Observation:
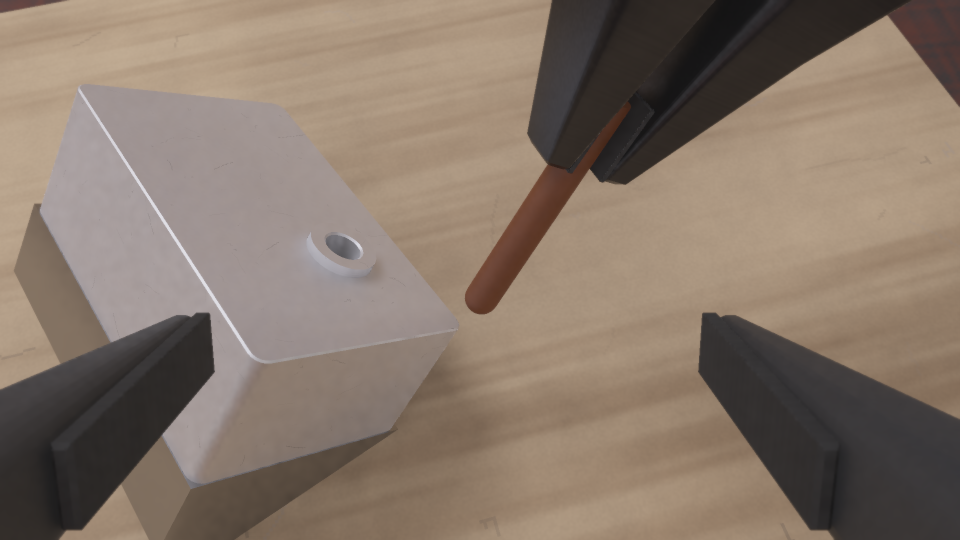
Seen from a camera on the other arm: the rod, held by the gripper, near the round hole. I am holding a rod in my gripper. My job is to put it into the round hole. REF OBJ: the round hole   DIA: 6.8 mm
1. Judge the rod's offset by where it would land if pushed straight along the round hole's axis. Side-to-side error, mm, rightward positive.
26.2 mm
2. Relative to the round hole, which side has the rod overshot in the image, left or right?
Right
